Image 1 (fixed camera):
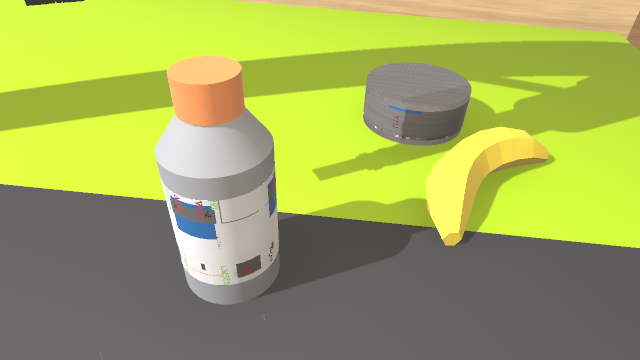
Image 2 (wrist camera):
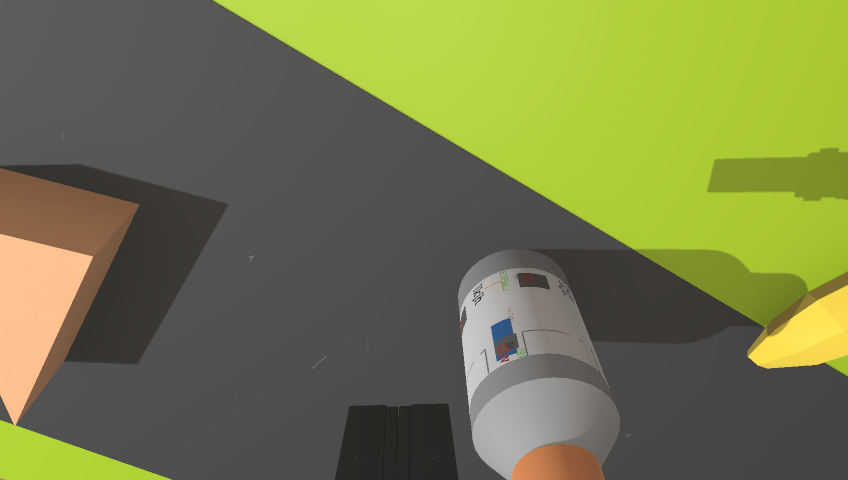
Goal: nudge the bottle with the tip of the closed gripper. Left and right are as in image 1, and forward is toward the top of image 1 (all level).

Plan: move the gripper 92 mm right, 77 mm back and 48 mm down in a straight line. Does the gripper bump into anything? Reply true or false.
true
